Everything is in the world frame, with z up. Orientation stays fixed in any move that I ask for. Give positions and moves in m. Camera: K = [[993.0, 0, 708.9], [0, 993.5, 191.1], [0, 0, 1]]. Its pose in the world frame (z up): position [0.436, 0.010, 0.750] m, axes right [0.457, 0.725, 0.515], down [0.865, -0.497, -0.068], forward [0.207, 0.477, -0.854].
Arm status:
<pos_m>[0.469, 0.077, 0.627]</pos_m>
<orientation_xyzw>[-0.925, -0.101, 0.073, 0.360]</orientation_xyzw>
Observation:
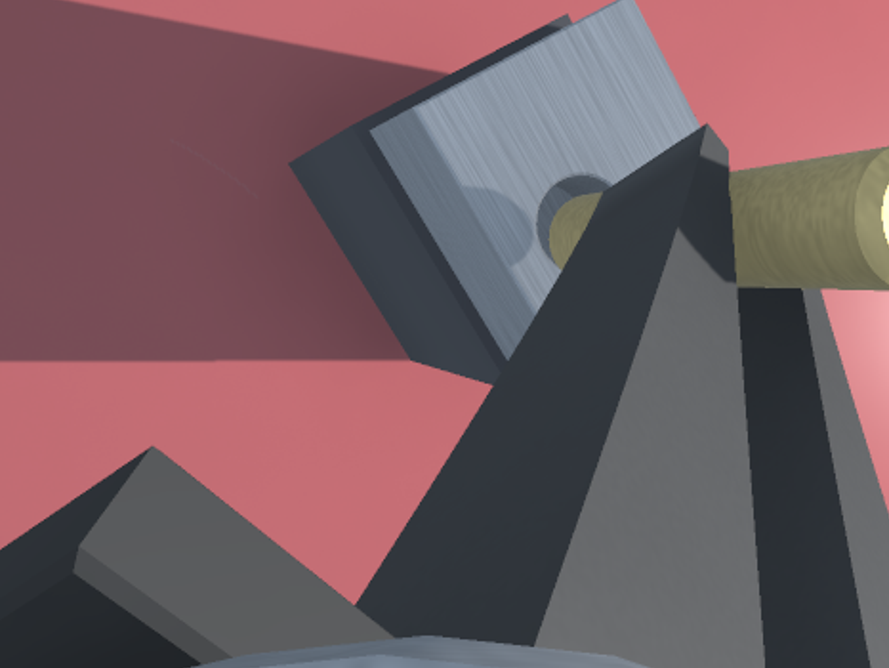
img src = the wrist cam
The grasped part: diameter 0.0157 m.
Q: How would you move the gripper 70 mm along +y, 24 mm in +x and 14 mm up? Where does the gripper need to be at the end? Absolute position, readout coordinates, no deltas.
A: [0.493, 0.147, 0.641]
